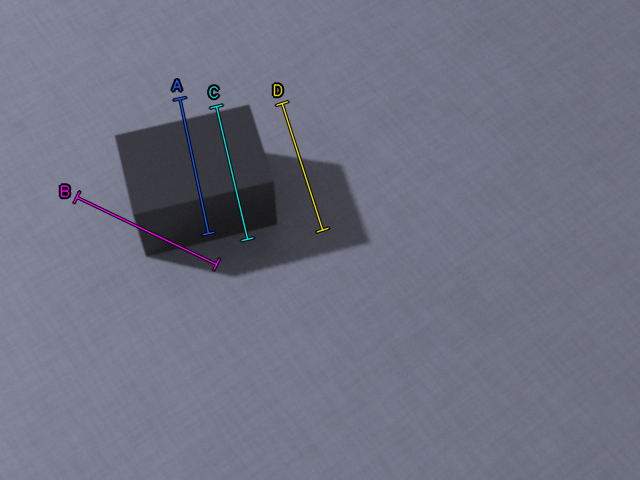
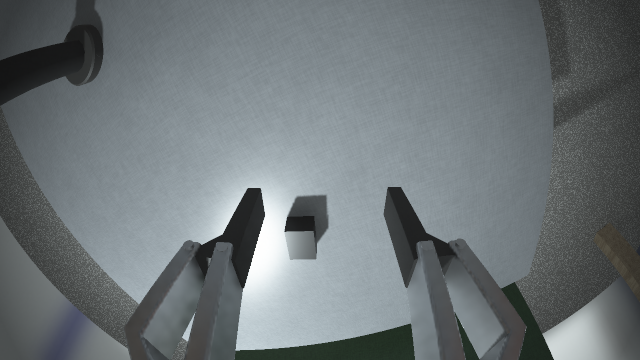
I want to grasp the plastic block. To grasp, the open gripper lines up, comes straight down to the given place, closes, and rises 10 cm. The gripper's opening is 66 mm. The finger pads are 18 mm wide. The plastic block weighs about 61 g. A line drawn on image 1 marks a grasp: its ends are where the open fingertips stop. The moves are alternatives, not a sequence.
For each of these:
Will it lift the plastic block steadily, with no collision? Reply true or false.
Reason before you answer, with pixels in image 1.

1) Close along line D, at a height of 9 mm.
Open fingertips: (282, 103) and (322, 230)
Way in: clear.
Between the pads: nothing. They close 7 mm to the side of it.
Answer: false

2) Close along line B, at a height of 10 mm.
Open fingertips: (76, 197) and (216, 264)
Way in: clear.
The fingers overlap it by 22 mm from their tips.
They meet a corner or a slope.
That's too steep for friction to hold.
Answer: false
